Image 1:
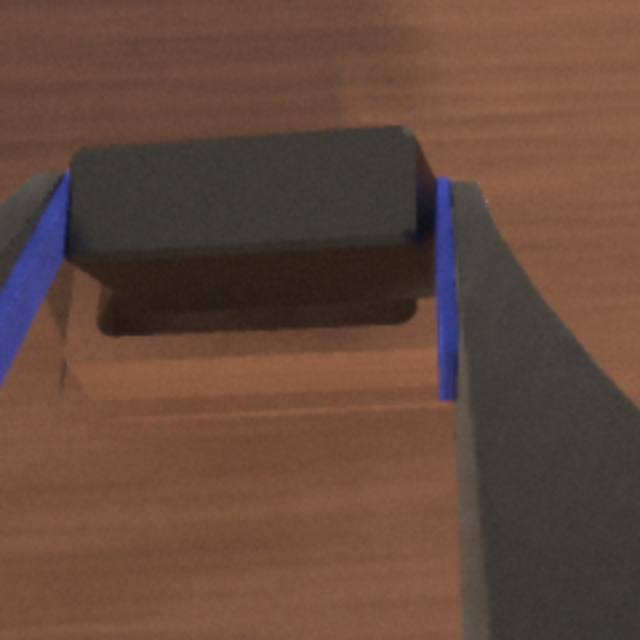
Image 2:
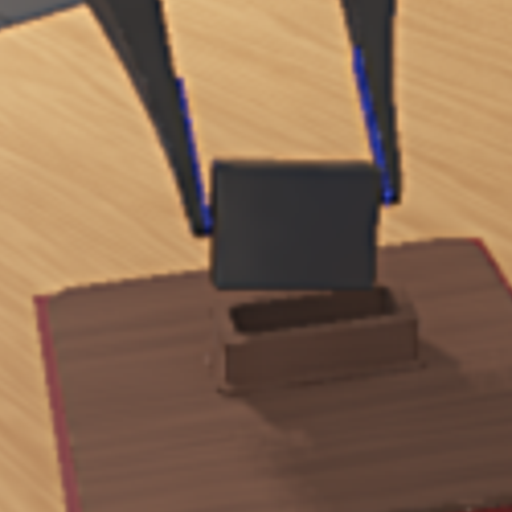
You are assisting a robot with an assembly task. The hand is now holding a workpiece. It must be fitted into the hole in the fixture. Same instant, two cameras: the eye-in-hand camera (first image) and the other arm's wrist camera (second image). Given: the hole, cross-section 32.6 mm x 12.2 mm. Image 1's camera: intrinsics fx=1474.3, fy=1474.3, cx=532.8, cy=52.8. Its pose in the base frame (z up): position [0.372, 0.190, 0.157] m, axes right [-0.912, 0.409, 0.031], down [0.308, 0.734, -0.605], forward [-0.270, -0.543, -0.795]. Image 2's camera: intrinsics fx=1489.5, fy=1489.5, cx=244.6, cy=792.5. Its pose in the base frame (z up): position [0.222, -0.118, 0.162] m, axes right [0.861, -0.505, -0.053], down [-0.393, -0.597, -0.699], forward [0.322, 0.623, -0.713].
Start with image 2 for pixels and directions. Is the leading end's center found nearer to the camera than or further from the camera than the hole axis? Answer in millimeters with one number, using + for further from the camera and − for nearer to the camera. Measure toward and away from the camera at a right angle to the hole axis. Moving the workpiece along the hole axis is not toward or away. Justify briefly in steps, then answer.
Image 2: leading end at [291, 286], hole at [313, 309]
Image 1: leading end at [295, 254], hole at [259, 277]
Let g be the gap along the axis, d the offset away from image 2's camera, and s the offset to the right in image 2
s ≈ -4.2 mm
In image 2 it looks 4.5 mm out along the axis: 0.89 g + 0.46 d = 4.5
In image 1 it looks 1.3 mm out along the axis: 0.5 g - 0.79 d + 0.37 s = 1.3
Solving: g = 5.2 mm, d = -0.3 mm
So: -0.3
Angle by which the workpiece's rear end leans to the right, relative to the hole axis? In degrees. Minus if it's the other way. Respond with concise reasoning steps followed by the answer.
Leading end at [291, 286]
20 mm back along its center line: [296, 174]
If it were straight, that would be at [287, 182]
The difference has a component of 8.5 px to the right
At about 5.45 px/mm, that's 8.5 / 5.45 = 1.6 mm
Its rear end leans asin(1.6 / 20) = 5° that way, so its leading end points to the left
So: 5
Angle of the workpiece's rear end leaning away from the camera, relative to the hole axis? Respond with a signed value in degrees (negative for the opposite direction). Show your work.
If it were straight, the workpiece would be seen about 63° from end-on
It's seen about 79° from end-on
Its rear end leans 79 - 63 = 16° further from the camera, so its leading end points nearer to the camera
So: 16
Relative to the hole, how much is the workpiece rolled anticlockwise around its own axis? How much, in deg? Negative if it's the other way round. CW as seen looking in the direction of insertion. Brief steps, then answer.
Across its leading end, its midline runs from [214, 285] to [366, 286]
Matched to the hole, that would run from [214, 286] to [366, 285]
So it's rolled about 2° clockwise
So: -2
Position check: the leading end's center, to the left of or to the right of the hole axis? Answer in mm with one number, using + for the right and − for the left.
-4.2
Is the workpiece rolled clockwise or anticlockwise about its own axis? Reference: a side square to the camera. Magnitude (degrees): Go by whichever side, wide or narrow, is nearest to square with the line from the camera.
Anticlockwise, 10°
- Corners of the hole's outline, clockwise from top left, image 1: [107, 232], [416, 220], [417, 323], [93, 337]
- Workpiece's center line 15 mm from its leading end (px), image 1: [258, 213]
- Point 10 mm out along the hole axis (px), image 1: [248, 228]
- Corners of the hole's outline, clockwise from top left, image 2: [226, 306], [387, 284], [403, 313], [236, 336]
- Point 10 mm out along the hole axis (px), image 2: [312, 260]
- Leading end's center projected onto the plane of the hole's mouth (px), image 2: [291, 311]
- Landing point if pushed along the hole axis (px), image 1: [300, 279]
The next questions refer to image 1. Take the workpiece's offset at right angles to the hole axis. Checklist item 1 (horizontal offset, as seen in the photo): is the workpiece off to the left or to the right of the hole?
Right
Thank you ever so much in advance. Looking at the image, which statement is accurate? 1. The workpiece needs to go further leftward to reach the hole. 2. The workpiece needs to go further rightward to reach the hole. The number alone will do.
1
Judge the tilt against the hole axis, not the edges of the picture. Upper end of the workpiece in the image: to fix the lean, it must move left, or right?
right
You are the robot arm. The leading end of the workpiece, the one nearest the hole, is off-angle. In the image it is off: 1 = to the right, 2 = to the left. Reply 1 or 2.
1
